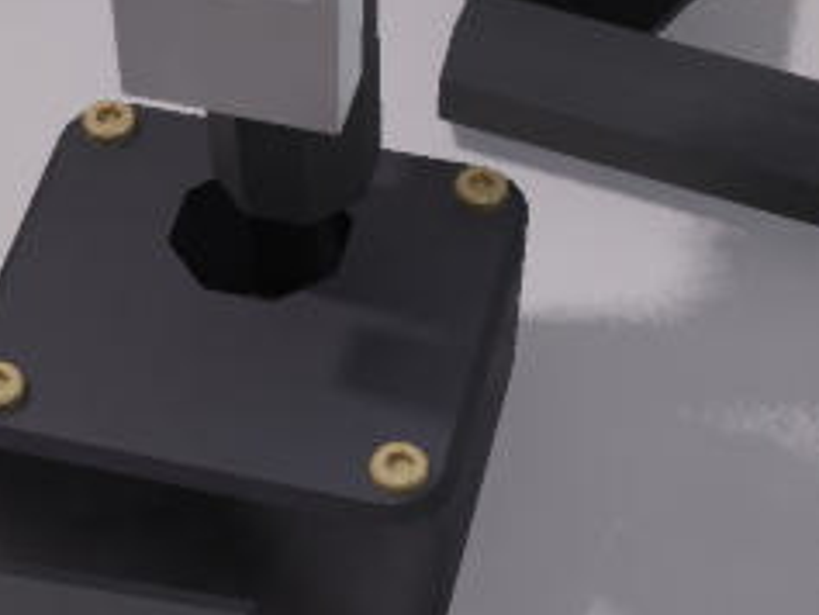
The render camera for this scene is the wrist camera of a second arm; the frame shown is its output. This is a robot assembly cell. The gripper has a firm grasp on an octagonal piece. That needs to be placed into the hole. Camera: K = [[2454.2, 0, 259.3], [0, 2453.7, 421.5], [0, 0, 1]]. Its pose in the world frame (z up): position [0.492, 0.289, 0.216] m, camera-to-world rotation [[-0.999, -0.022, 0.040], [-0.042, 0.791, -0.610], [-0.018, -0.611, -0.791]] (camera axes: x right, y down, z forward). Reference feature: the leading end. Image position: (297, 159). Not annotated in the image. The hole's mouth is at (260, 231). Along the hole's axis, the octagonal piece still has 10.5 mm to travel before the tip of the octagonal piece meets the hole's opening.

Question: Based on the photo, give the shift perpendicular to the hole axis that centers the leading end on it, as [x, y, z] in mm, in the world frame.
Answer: [3.8, 0.3, 0.0]
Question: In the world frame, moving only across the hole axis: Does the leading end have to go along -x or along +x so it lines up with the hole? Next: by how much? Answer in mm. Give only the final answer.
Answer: +x, 4 mm
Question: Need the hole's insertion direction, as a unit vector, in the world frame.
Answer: [0.00, 0.00, -1.00]
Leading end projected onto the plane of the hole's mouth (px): (297, 229)
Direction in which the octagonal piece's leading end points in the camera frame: [0.06, 0.57, 0.82]
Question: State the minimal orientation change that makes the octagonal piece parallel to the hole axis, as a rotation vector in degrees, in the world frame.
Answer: [3, -2, 0]
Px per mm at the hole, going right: 9.6
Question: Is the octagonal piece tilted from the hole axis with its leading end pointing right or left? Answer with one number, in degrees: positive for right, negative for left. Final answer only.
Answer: +2
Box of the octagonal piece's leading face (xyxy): [215, 98, 379, 223]
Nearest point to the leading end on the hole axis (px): (259, 161)
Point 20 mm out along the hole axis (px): (257, 93)
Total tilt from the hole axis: 4 degrees
